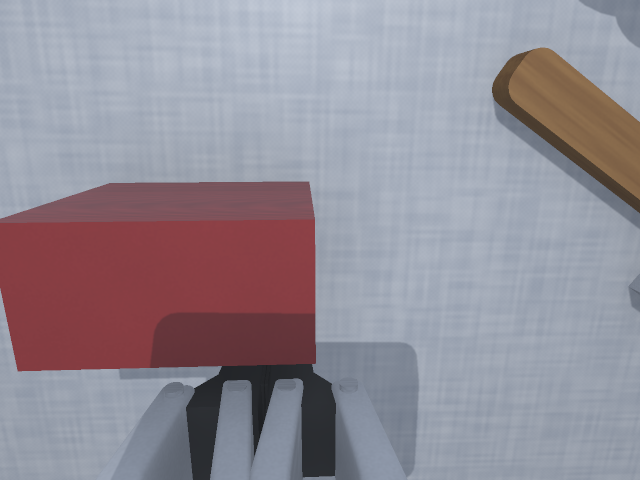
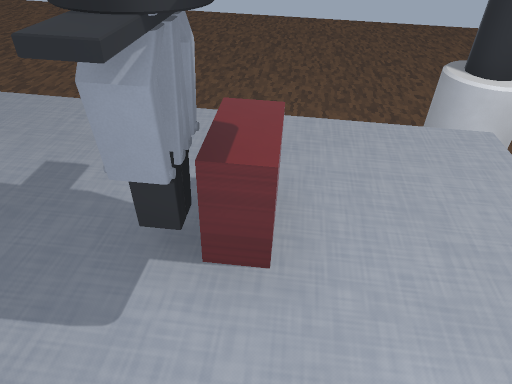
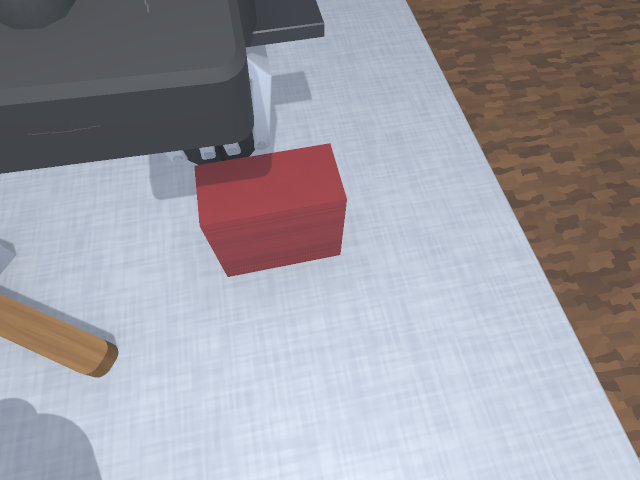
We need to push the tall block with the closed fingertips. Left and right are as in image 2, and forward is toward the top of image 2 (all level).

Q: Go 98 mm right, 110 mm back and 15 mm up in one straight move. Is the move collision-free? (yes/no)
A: no
